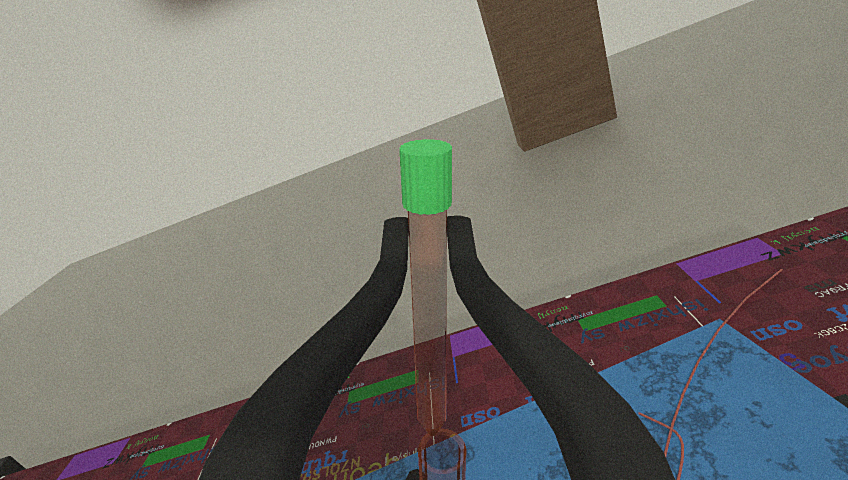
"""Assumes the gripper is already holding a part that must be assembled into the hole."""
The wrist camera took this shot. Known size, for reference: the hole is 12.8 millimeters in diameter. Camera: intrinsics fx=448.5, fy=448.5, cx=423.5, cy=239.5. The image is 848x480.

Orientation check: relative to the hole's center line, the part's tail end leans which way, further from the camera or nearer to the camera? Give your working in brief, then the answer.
If it were straight, the part would be seen about 34° from end-on
It's seen about 37° from end-on
Its tail end leans 37 - 34 = 3° further from the camera, so its tip points nearer to the camera
So: further
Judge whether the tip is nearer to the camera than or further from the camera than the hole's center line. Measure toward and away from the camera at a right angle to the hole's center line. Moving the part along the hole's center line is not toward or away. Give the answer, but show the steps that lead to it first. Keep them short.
Tip at (432, 433), hole at (442, 450)
Gap along the axis ≈ 0.9 mm
Pushed straight in, it lands at (432, 434)
Its miss has a component of 15.5 px further from the camera
Scale that way ≈ 2.61 px/mm
Offset = 15.5 / 2.61 = 5.9 mm
So: further
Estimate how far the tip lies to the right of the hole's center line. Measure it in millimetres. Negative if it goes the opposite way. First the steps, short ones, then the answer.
Tip at (432, 433), hole at (442, 450)
Gap along the axis ≈ 0.9 mm
Pushed straight in, it lands at (432, 434)
Its miss has a component of 9.6 px to the left
Scale that way ≈ 2.83 px/mm
Offset = 9.6 / 2.83 = 3.4 mm
So: -3.4
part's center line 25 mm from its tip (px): (431, 384)
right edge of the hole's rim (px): (460, 450)
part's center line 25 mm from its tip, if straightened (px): (431, 387)
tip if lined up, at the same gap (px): (442, 448)
